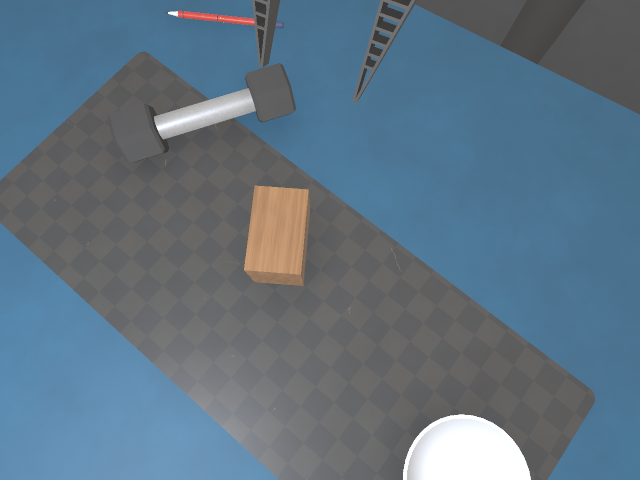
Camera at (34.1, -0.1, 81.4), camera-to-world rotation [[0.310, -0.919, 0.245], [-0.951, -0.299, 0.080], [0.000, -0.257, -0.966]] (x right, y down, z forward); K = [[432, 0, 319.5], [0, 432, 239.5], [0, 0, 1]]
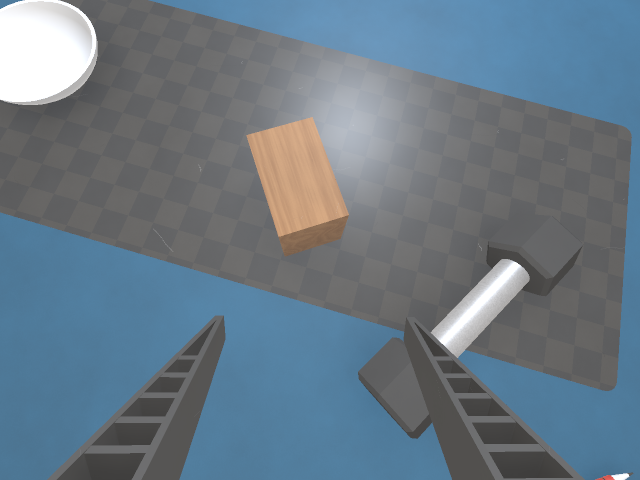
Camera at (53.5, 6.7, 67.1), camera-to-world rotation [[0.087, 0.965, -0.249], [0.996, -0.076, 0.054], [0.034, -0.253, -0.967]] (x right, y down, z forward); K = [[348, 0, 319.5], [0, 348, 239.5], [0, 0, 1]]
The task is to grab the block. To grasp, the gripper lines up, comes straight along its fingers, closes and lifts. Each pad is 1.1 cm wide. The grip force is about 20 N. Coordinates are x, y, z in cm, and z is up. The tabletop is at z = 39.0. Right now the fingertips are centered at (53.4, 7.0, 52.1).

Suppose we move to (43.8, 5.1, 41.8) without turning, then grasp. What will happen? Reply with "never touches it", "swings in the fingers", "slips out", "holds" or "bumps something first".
bumps something first
